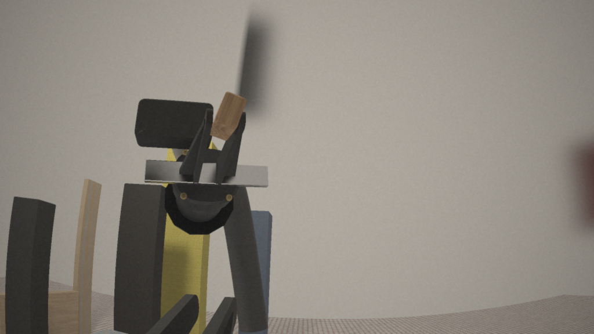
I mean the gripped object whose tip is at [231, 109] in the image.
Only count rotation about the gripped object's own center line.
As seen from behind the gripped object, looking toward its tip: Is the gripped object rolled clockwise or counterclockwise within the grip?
counterclockwise
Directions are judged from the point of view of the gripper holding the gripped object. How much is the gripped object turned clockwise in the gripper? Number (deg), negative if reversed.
-17
